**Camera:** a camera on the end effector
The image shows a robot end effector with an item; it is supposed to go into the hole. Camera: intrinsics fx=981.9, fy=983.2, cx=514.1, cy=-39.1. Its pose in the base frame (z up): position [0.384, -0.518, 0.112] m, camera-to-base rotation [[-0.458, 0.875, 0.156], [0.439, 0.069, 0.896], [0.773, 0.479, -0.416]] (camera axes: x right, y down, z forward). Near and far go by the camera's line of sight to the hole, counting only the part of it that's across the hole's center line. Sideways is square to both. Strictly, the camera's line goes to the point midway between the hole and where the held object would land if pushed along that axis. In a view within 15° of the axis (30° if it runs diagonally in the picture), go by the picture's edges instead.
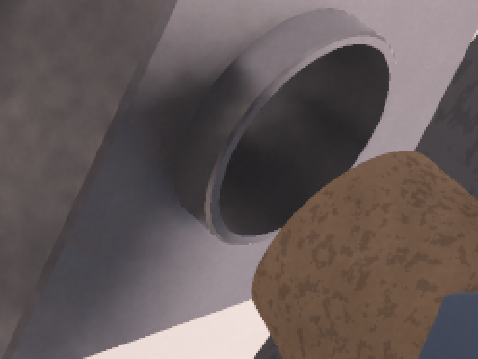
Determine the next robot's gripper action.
Swing the item's back end 9° up in the image and 3° farther from the camera, pivoting on its leading end. Shift the item 5.7 mm up in the image and 8.5 mm farther from the camera. Then slide it straight in.
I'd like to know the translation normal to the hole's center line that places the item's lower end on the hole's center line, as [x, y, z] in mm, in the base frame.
[-1.0, 10.2, 0.0]
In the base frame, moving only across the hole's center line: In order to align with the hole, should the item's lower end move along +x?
No
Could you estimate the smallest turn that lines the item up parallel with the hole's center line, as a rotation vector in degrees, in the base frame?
[-7, -6, 0]
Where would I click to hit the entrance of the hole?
(310, 140)
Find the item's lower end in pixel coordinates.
(348, 234)
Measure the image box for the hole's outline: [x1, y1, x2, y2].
[219, 44, 389, 236]
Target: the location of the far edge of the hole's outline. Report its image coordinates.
(346, 173)
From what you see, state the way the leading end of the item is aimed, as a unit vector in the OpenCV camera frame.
[-0.66, -0.56, 0.50]
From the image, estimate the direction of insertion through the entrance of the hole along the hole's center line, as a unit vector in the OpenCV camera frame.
[-0.77, -0.48, 0.42]
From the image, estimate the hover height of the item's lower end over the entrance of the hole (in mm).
16.1
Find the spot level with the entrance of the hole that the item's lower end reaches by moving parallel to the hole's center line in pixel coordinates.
(255, 155)
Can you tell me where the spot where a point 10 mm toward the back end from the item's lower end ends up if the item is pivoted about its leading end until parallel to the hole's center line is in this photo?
(411, 288)
